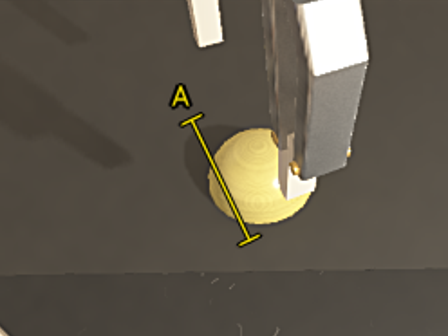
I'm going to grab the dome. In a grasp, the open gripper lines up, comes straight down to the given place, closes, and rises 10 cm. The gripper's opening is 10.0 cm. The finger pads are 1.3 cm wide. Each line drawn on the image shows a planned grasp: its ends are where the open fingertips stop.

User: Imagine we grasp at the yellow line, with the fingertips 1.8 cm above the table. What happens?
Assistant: It slips out as the fingers close.
